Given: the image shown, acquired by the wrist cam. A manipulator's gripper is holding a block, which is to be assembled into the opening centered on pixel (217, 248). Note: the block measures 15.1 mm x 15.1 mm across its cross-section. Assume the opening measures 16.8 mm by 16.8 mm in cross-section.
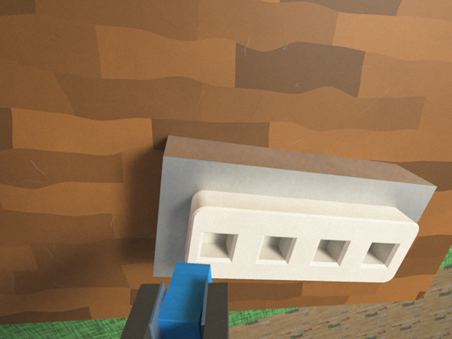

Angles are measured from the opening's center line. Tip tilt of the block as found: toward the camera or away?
As found, the tip is tilted 4° toward the camera.

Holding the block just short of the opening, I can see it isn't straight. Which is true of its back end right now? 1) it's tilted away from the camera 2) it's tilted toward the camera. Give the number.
1

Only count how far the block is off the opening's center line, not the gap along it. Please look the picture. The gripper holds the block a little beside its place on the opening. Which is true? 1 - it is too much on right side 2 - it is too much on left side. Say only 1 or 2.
2

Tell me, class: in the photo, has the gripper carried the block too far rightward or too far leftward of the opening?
It has carried it too far leftward.

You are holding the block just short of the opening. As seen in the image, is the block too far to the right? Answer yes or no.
No

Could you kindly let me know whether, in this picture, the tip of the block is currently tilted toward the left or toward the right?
The tip is tilted toward the right.

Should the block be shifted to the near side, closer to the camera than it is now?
No

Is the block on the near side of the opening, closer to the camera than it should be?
Yes

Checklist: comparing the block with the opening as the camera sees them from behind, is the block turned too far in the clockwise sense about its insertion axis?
No

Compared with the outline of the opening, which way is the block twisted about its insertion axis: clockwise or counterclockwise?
It's twisted counterclockwise.

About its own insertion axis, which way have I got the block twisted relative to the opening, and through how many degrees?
Counterclockwise, through 12 degrees.
